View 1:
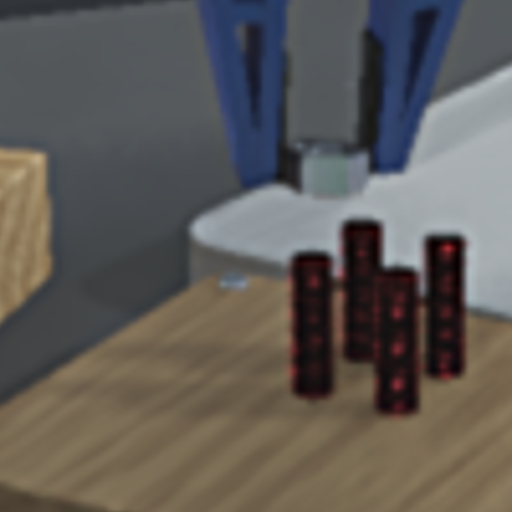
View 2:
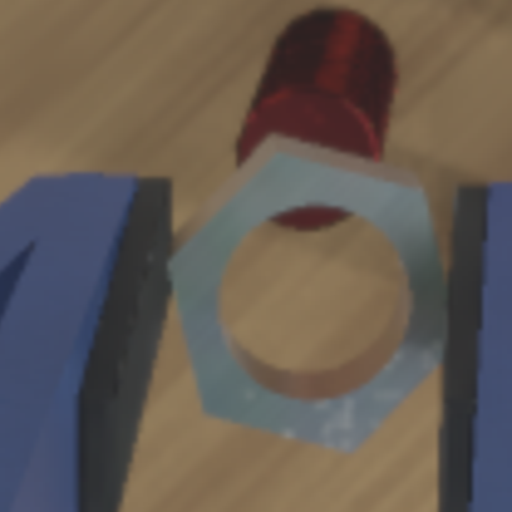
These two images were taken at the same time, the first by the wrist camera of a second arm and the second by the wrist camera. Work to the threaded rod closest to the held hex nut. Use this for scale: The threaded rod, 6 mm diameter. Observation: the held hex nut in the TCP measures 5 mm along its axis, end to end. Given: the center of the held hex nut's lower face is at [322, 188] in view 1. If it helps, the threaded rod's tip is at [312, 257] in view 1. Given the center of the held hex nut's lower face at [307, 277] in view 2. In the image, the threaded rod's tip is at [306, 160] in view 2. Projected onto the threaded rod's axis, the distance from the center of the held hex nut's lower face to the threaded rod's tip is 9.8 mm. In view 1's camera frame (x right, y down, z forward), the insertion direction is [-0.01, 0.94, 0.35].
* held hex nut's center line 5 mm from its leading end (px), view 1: [325, 148]
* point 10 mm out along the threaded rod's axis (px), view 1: [311, 181]
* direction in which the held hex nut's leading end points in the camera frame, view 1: [-0.08, 0.97, 0.24]
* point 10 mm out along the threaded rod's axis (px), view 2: [289, 220]
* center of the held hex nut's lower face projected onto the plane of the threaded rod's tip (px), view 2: [323, 215]
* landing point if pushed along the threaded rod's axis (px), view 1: [322, 262]
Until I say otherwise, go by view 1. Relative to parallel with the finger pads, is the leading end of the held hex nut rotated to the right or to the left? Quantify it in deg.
Can't tell exactly from this view: somewhere between 16 degrees left and 14 degrees right. I'd look again from closer, or from another side.
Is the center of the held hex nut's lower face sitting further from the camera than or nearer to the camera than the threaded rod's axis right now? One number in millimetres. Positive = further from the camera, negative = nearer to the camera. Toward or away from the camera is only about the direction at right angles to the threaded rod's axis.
-1.9
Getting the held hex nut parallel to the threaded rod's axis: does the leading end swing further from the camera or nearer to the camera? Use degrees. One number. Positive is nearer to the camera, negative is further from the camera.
-6
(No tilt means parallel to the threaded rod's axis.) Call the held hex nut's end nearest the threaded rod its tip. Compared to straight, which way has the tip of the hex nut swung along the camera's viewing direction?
Toward the camera
